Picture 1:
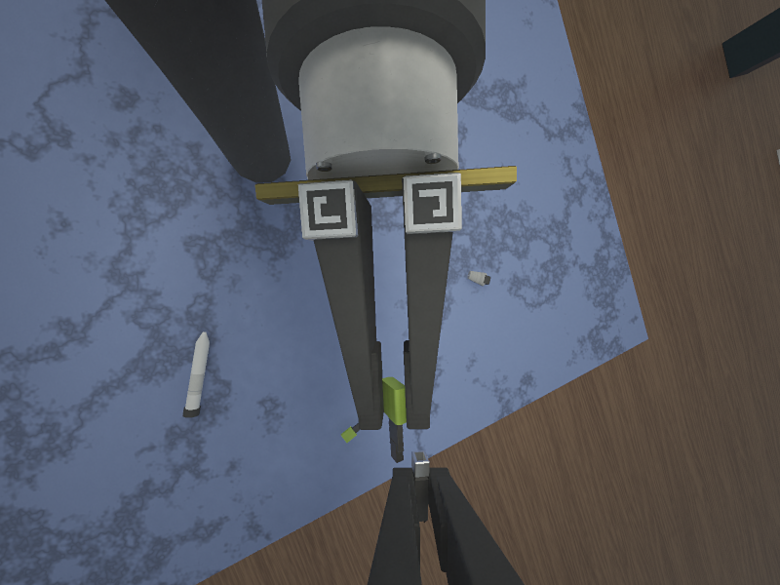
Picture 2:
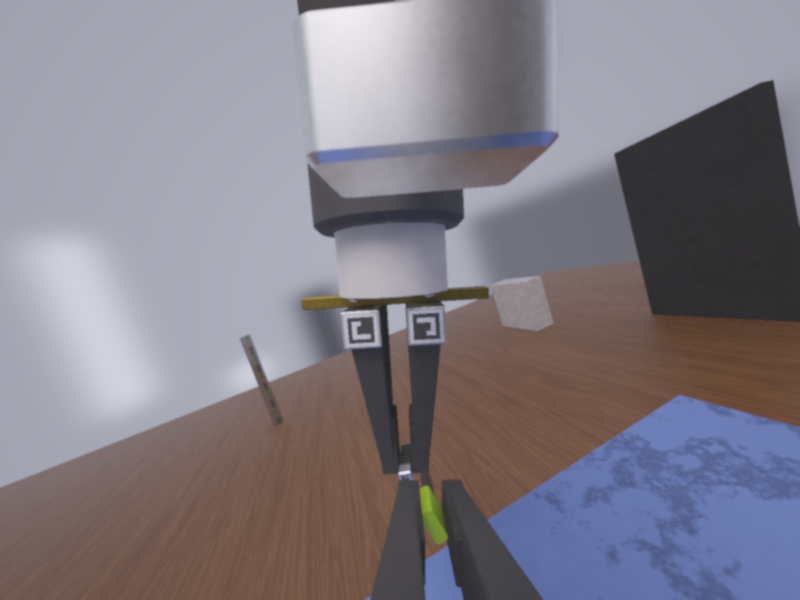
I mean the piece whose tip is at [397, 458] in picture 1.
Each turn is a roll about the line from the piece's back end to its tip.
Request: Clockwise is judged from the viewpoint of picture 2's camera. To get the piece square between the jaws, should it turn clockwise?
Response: Yes
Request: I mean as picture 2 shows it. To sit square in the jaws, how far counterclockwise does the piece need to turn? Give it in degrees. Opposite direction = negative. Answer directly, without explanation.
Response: -31
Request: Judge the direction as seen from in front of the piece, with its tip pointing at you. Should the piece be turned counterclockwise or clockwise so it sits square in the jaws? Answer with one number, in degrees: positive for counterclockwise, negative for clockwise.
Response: 31
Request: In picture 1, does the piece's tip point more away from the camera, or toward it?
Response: Away
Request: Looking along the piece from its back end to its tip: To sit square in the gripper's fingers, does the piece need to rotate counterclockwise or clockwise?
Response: Clockwise
